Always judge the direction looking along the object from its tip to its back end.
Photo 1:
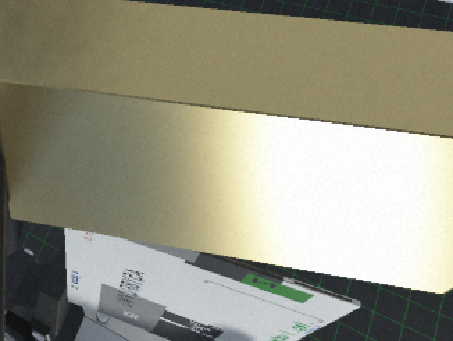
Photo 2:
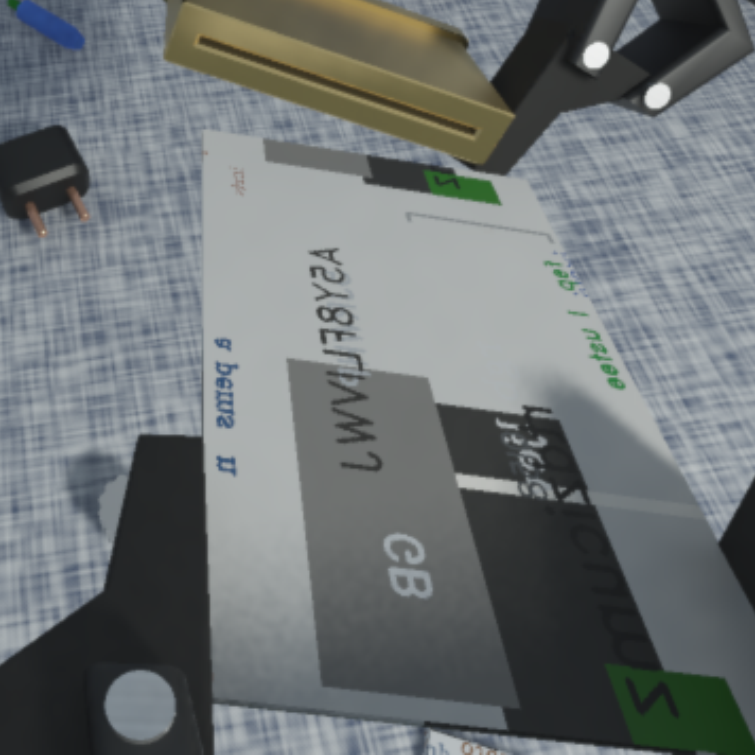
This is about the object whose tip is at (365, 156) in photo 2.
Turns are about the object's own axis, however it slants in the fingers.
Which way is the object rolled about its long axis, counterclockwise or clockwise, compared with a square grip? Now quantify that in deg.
8° counterclockwise

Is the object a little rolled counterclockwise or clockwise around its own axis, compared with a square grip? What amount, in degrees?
8° counterclockwise

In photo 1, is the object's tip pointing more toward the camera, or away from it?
toward
